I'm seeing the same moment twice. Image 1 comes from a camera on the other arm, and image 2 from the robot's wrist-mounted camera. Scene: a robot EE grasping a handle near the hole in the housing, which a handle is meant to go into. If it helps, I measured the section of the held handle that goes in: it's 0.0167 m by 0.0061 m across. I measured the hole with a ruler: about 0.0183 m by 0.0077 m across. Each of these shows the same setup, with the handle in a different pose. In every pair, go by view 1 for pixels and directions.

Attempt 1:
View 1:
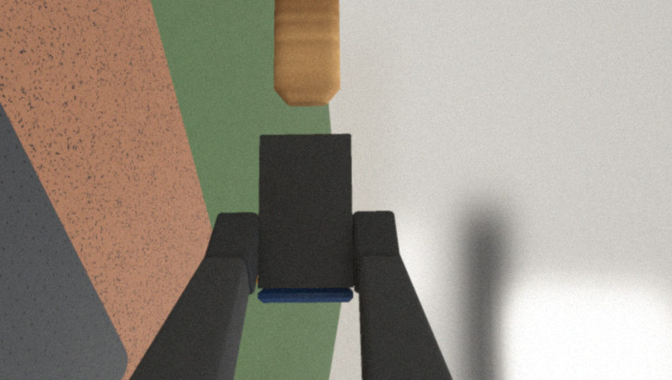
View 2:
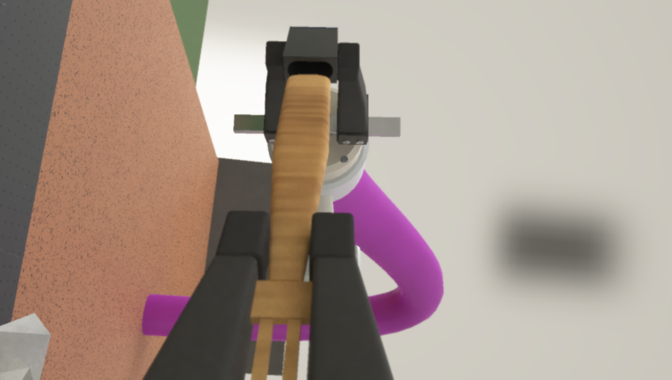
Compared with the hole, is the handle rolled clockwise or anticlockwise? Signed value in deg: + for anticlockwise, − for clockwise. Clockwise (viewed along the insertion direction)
0

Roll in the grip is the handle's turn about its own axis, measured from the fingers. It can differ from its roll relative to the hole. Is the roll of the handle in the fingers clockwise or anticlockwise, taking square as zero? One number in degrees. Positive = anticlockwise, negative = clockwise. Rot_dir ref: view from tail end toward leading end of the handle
0
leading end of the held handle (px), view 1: [307, 104]

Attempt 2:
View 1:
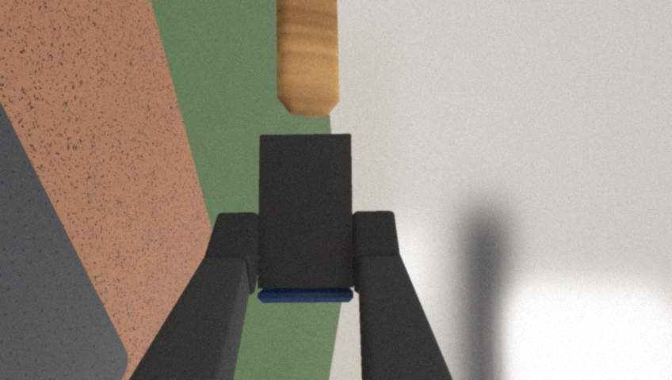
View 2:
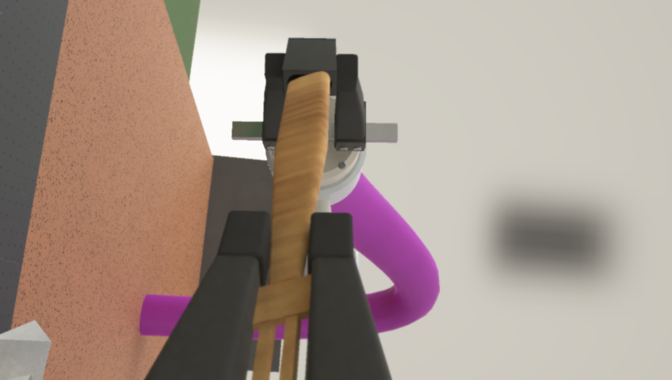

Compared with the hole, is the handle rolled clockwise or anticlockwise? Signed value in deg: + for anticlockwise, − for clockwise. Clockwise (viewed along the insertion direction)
21

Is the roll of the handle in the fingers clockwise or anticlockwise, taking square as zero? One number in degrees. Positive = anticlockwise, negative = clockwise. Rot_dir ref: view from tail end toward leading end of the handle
21
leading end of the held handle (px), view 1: [309, 114]

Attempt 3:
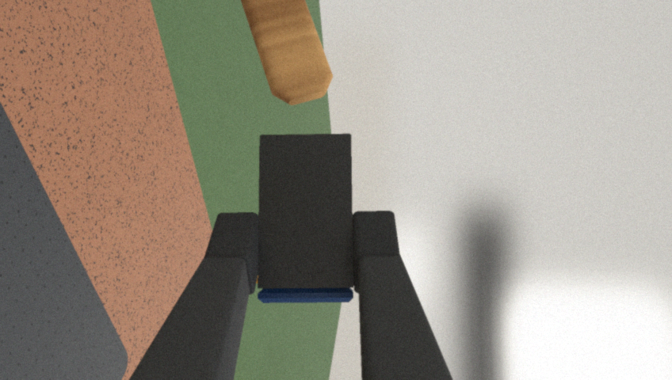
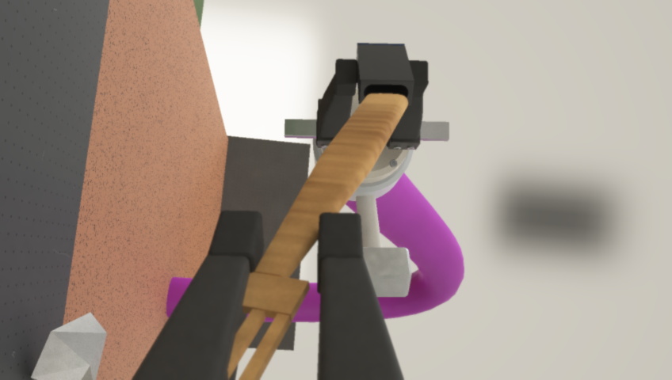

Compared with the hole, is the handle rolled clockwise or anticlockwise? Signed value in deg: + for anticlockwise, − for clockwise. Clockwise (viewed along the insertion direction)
7

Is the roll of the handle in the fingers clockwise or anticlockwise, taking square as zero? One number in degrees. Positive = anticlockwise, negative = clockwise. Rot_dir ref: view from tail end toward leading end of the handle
6
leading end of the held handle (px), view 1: [307, 98]

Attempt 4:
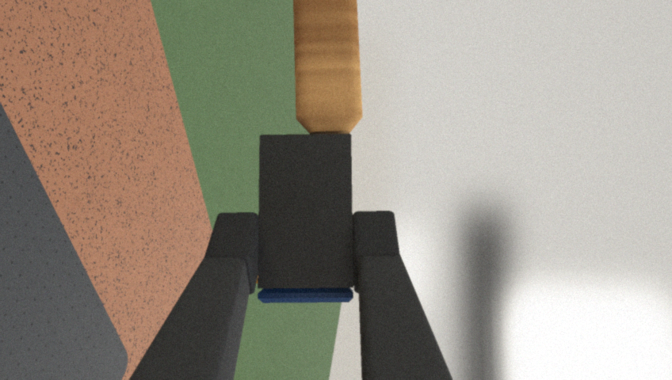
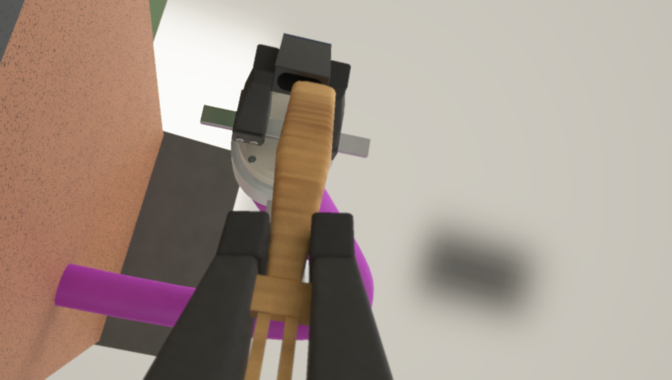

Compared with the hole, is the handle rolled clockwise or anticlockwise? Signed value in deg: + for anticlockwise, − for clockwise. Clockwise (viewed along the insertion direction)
2

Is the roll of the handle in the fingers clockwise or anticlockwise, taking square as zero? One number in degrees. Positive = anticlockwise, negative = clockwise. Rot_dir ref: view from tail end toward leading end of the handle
-10
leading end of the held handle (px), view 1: [329, 133]

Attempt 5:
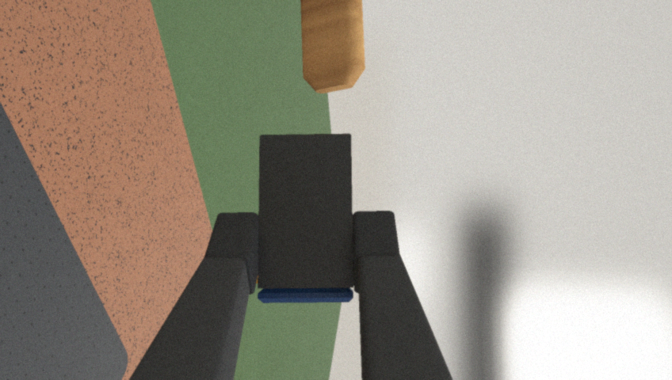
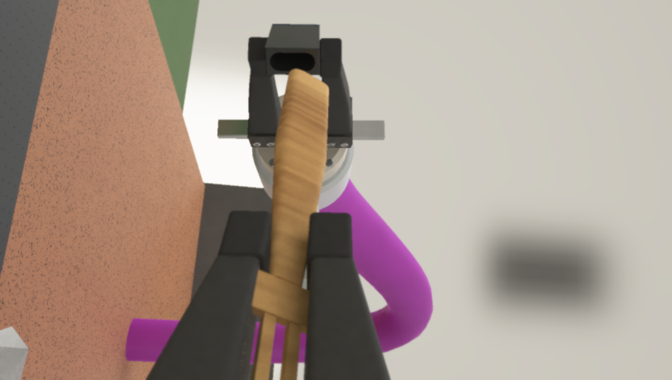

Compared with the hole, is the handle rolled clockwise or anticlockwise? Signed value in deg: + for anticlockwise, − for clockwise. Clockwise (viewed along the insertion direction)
-29

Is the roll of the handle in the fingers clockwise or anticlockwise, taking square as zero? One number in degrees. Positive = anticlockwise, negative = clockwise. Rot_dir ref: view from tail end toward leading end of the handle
-29
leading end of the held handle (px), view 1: [334, 89]
